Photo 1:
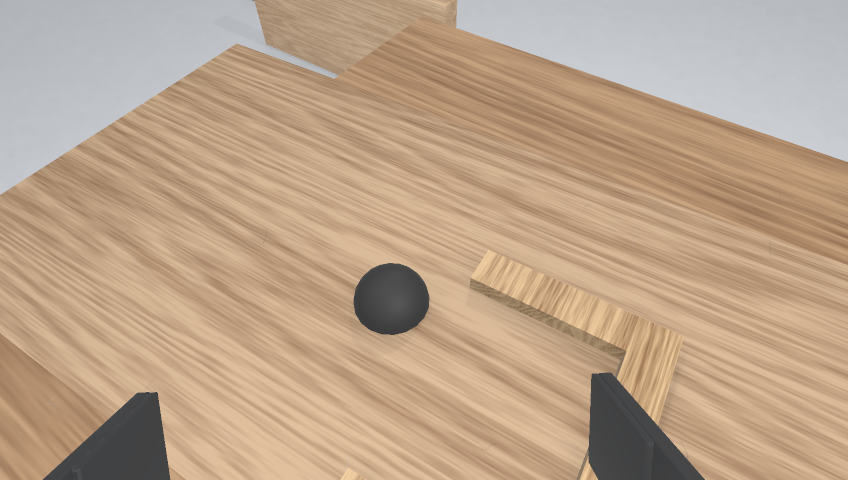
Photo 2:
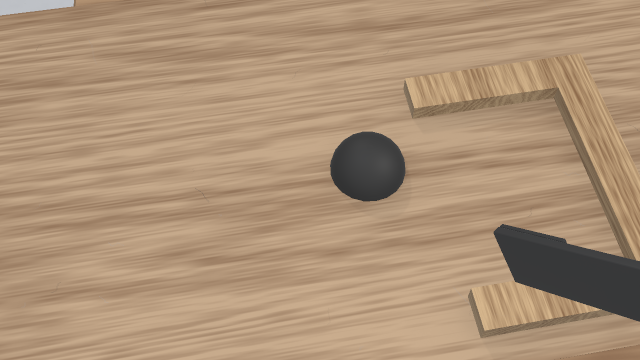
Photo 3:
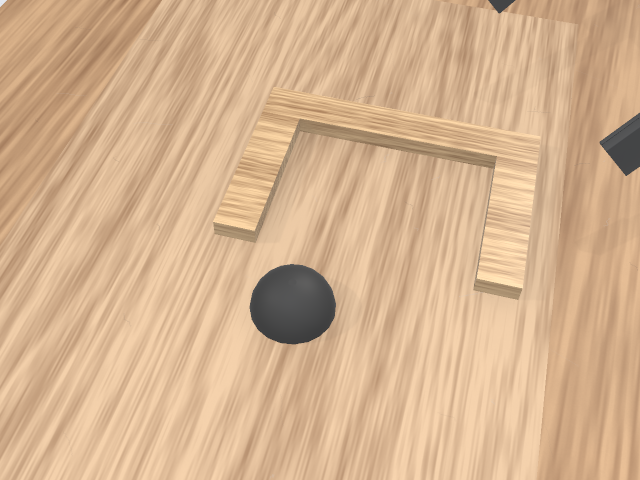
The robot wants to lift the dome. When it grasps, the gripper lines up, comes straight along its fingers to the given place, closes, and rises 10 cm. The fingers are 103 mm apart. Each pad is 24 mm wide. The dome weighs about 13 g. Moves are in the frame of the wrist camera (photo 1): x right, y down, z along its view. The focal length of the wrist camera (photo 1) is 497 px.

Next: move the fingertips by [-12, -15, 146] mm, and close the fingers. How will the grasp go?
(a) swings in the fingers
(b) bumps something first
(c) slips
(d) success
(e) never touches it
c
